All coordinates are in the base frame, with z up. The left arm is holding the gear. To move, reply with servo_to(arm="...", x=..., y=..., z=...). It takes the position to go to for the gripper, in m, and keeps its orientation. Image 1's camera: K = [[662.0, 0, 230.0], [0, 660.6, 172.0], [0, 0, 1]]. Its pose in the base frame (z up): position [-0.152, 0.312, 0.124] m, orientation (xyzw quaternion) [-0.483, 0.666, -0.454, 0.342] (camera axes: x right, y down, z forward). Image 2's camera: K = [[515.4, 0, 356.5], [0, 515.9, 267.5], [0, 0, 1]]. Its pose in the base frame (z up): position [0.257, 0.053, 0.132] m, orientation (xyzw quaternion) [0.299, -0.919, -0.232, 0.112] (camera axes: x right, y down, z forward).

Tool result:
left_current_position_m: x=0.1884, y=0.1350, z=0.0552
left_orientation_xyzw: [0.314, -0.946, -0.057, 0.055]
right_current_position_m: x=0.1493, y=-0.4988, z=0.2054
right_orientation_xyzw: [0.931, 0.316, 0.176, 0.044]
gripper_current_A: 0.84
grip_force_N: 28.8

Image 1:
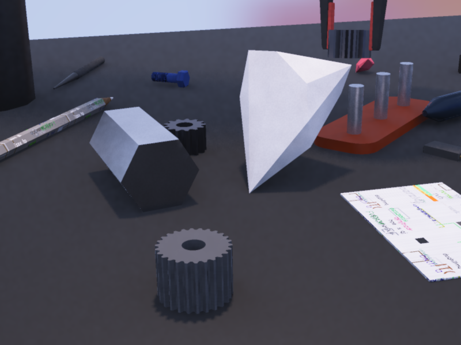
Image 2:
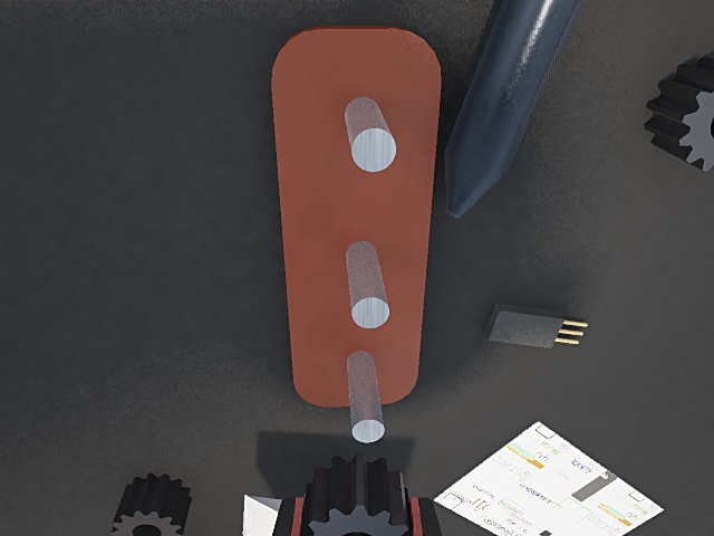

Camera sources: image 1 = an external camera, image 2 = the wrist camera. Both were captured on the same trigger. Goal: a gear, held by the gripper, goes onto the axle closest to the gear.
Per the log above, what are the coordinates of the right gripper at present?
x=0.1493, y=-0.4988, z=0.2054
